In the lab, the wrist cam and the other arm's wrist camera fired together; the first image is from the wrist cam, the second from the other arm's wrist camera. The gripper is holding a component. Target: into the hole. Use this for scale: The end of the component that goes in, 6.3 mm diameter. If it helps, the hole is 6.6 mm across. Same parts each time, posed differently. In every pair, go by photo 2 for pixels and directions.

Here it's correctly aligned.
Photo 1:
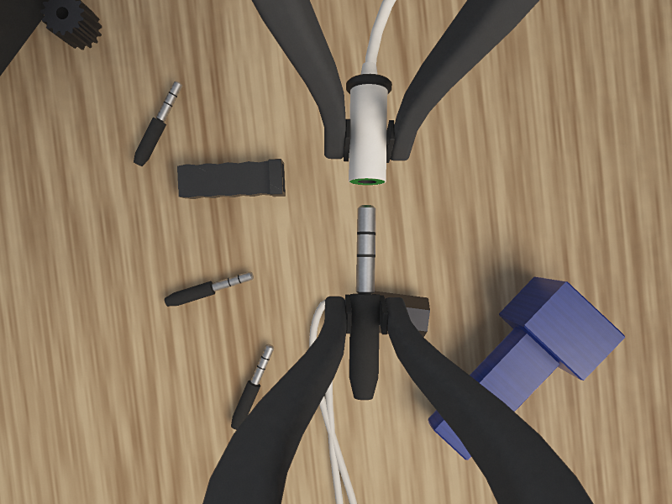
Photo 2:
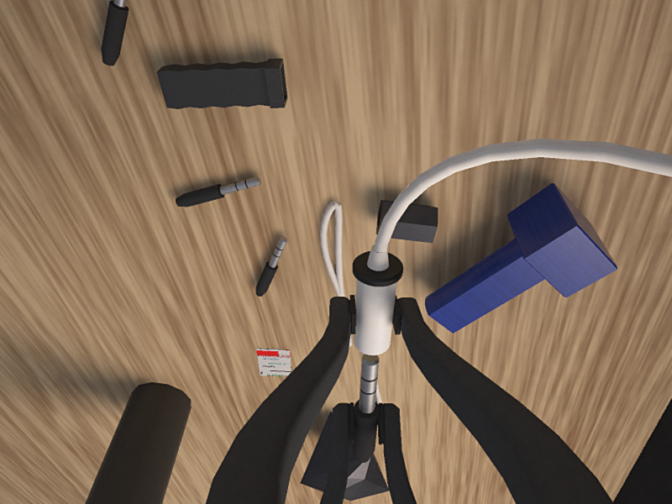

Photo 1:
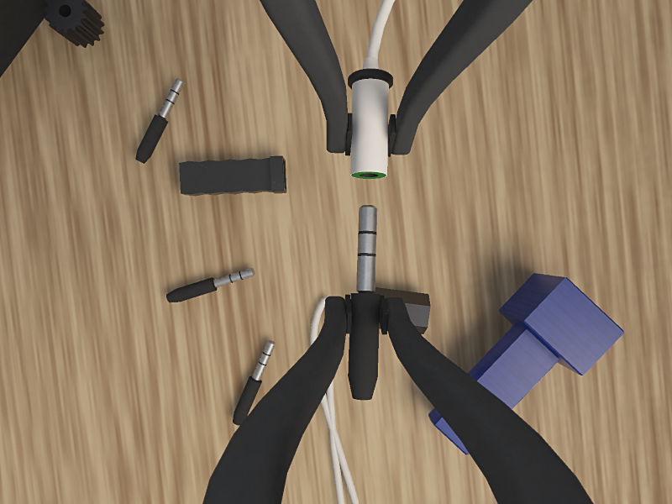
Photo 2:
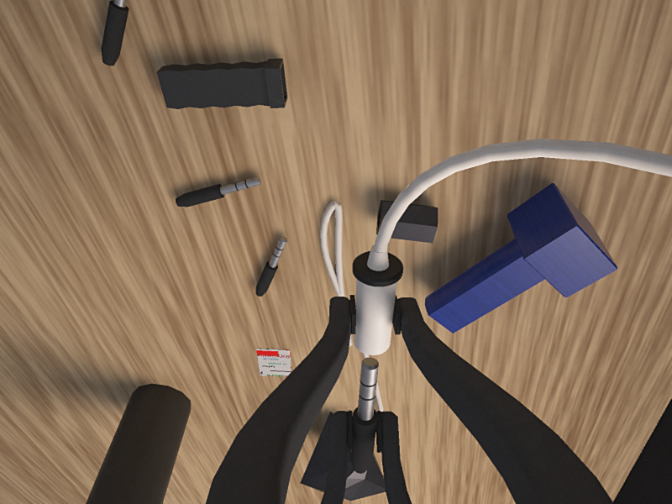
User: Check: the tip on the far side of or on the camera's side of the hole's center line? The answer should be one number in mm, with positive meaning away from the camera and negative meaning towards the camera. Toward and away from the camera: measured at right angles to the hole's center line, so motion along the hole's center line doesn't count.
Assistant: 0
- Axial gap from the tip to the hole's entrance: 11 mm

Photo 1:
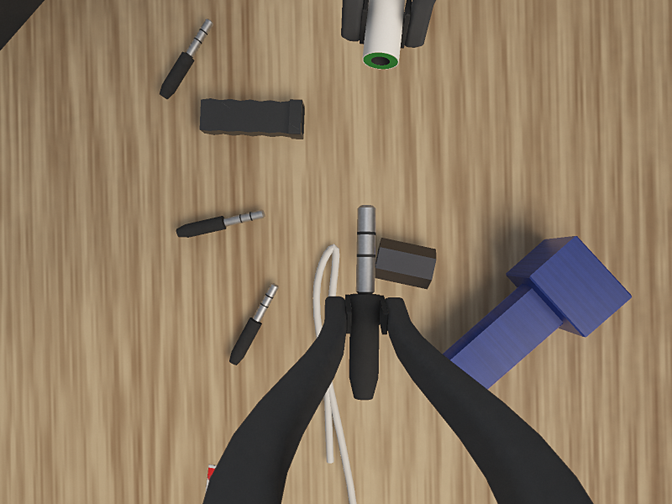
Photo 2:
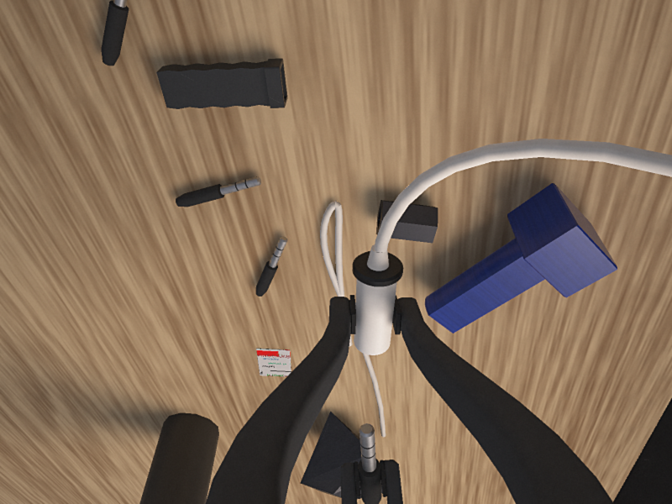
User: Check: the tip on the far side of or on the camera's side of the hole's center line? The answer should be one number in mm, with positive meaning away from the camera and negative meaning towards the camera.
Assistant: -1
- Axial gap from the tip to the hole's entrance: 51 mm

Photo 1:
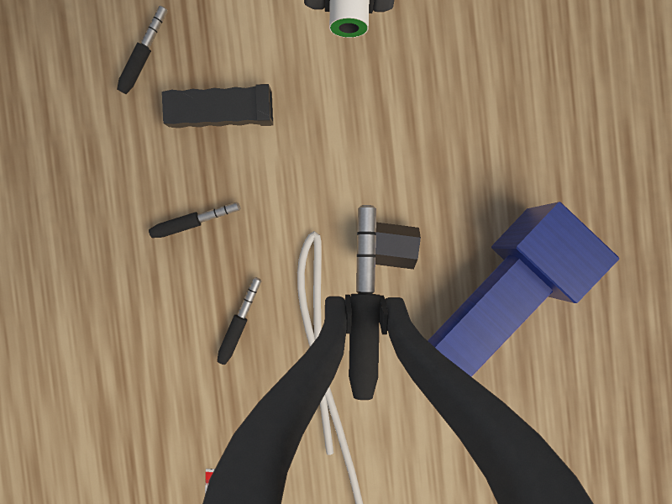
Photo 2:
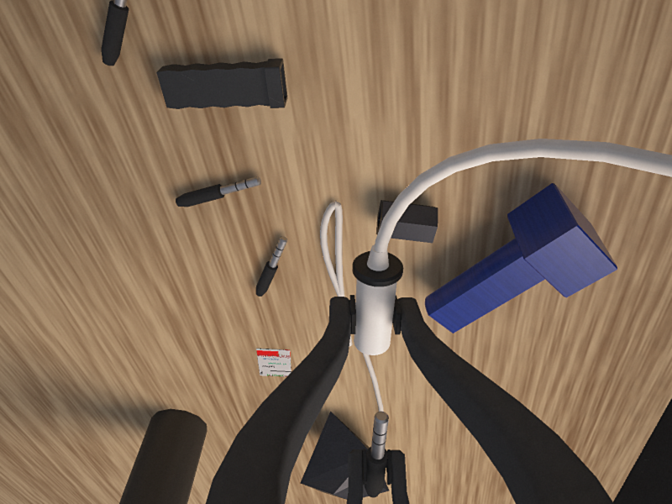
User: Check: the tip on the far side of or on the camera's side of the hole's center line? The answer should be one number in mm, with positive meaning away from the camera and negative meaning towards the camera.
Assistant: +10
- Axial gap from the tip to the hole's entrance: 56 mm
